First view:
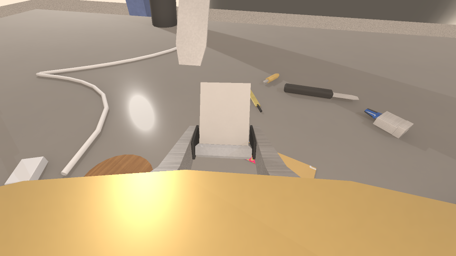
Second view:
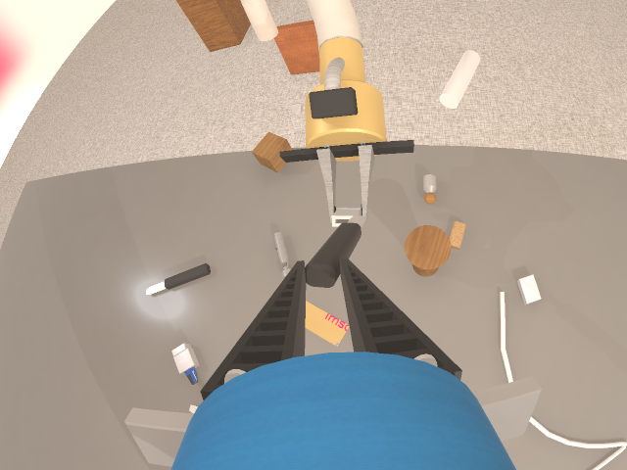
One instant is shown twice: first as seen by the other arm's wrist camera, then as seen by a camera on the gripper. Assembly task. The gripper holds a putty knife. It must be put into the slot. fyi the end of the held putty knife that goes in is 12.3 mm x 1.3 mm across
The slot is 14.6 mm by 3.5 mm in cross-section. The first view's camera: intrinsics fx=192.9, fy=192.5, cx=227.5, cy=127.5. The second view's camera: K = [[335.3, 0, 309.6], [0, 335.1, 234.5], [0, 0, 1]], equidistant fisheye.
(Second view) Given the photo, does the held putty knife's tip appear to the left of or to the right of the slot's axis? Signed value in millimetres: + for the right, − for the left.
14

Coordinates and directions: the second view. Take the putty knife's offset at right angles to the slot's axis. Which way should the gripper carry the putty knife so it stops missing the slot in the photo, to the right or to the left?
It should carry it to the left.

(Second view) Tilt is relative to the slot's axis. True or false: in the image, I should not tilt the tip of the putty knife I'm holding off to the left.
False

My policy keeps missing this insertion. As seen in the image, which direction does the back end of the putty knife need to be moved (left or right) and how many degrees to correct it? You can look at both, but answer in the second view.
Right, 3 degrees

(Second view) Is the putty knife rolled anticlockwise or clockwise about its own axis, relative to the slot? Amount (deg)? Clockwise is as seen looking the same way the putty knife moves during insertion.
anticlockwise, 1°

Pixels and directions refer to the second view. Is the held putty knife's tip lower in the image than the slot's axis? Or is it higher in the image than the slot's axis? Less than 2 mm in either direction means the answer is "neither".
higher

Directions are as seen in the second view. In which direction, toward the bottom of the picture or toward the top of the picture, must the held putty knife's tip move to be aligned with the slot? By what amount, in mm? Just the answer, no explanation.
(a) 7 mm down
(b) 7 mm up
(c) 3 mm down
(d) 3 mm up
a

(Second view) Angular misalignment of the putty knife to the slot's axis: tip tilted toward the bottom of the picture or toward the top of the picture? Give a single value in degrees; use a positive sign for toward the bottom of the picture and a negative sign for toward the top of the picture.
-2

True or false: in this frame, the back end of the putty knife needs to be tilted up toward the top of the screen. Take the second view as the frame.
True
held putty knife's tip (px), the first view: (189, 65)
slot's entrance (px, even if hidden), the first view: (226, 84)
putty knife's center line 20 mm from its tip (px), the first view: (193, 15)
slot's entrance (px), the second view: (344, 221)
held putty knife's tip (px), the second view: (360, 216)
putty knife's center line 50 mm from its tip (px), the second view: (347, 234)
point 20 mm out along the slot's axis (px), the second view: (339, 227)
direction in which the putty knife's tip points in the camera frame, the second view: [0.31, -0.30, 0.90]
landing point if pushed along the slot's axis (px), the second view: (361, 214)
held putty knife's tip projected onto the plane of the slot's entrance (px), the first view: (189, 81)
